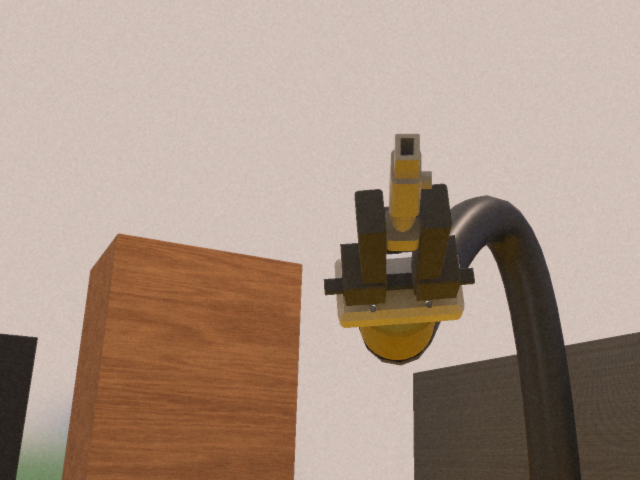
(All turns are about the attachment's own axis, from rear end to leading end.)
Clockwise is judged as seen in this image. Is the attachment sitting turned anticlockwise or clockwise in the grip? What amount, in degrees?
5° clockwise
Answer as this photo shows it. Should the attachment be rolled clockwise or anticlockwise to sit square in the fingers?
Anticlockwise
